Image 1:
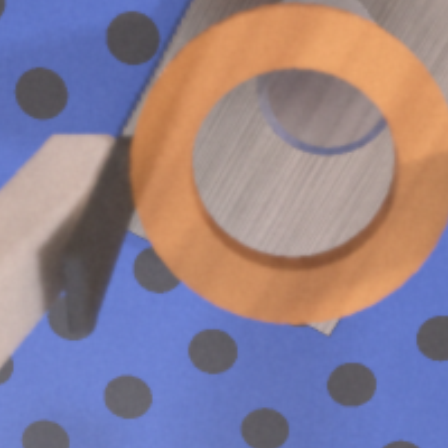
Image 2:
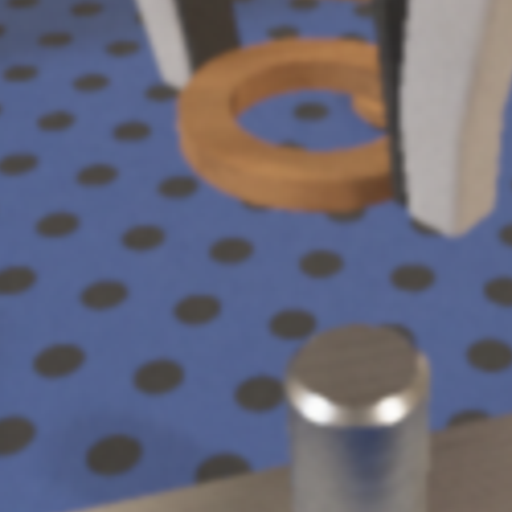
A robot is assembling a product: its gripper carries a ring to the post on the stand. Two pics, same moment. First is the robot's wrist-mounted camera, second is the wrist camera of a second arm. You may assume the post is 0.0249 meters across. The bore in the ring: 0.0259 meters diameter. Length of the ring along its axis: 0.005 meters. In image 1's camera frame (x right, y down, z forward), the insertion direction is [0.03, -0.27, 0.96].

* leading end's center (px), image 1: [293, 161]
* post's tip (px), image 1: [328, 88]
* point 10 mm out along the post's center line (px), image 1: [331, 100]
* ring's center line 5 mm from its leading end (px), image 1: [294, 171]
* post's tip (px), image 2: [356, 364]
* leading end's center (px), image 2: [318, 133]
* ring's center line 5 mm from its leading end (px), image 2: [318, 104]
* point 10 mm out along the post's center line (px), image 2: [355, 320]
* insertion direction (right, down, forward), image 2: [-0.03, 0.79, 0.61]
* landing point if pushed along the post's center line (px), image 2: [328, 349]
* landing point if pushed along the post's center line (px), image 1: [291, 92]
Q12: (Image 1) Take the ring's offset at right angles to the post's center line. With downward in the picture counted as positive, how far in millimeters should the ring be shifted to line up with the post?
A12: -0.7 mm
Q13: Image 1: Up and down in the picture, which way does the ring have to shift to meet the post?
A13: Up
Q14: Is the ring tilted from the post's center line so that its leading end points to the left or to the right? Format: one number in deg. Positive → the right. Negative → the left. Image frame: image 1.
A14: -2
